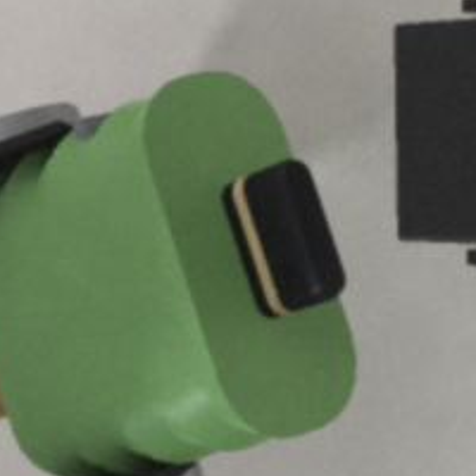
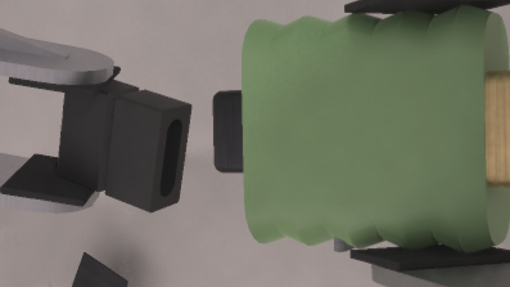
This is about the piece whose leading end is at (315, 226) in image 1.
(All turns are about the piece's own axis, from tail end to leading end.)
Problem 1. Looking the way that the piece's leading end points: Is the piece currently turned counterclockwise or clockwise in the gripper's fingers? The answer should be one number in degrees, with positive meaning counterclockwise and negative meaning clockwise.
1
